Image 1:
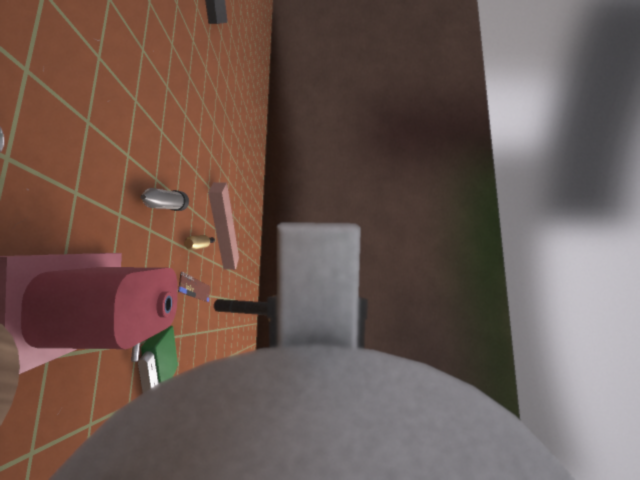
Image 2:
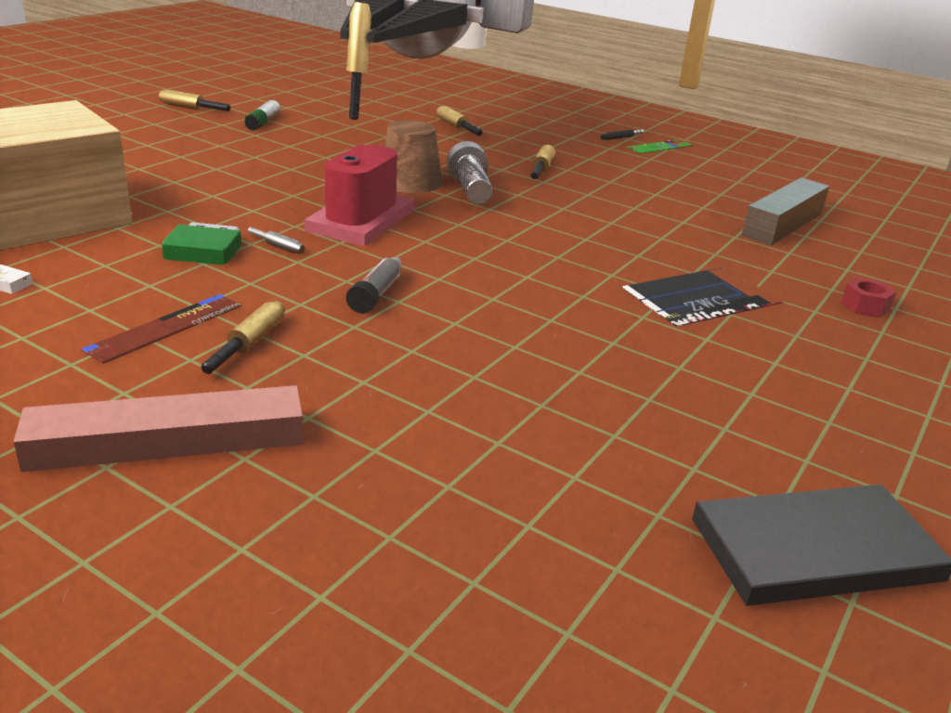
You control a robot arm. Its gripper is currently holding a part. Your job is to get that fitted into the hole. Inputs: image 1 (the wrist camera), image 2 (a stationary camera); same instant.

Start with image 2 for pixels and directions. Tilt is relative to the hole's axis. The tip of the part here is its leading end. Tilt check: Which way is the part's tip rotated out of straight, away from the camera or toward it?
The tip is rotated 10° toward the camera.
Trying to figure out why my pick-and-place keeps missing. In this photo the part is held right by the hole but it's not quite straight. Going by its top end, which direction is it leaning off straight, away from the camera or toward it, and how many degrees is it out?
Away from the camera, 10°
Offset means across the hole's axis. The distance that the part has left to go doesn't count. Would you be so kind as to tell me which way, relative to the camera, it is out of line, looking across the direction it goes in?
Away from the camera
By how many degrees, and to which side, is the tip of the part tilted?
4° to the left
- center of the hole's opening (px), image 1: (168, 304)
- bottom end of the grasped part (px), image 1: (215, 305)
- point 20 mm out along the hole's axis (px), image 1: (207, 304)
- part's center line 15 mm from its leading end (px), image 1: (243, 307)
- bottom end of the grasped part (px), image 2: (353, 119)
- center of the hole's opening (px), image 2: (350, 158)
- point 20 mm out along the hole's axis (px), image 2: (350, 128)
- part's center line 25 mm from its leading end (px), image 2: (356, 79)
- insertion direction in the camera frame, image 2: [-0.07, 0.86, 0.51]
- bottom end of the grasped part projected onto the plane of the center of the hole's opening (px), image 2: (353, 156)
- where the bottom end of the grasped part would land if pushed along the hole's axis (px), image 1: (165, 304)
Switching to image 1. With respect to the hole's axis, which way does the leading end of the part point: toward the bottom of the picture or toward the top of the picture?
up
